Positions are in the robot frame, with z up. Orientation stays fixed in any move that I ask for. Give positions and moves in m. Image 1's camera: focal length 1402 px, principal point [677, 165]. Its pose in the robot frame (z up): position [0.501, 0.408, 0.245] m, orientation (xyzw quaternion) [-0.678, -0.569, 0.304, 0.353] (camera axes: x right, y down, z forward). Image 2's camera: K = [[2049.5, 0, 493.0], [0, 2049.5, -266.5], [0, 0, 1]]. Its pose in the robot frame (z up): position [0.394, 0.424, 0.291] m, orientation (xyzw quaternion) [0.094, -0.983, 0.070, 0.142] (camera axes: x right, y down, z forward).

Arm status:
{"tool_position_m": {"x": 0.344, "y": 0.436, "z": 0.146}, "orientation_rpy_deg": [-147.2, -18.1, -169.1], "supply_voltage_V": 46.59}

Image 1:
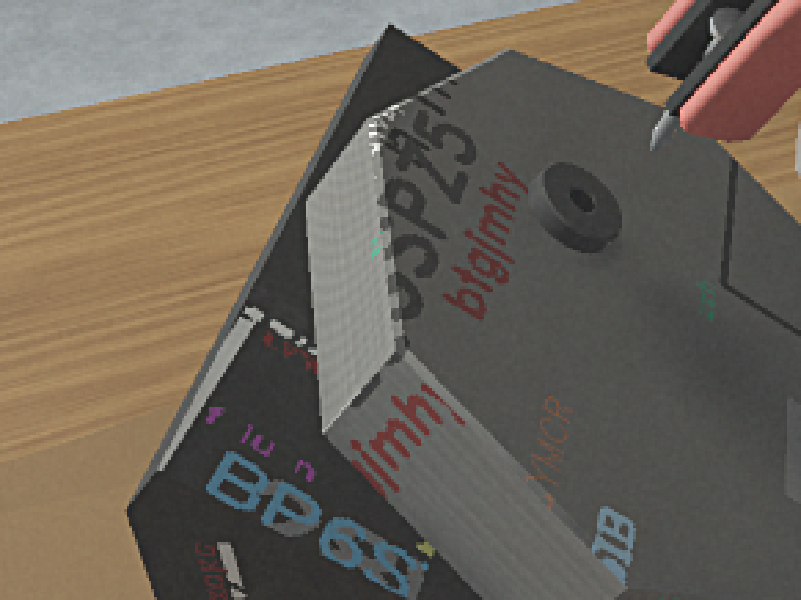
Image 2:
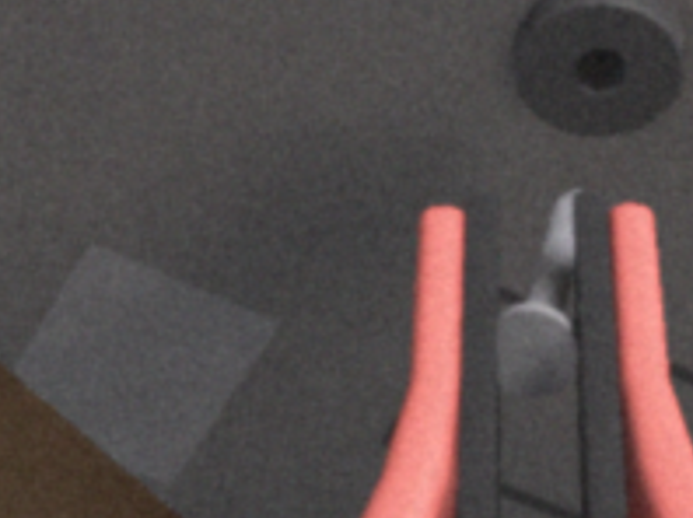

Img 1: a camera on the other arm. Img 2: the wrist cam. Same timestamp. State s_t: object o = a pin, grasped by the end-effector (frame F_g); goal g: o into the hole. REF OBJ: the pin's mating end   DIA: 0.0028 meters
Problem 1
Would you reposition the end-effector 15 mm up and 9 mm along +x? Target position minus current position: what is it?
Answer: {"x": 0.009, "y": 0.000, "z": 0.015}

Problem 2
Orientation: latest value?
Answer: [-147.2, -18.1, -169.1]
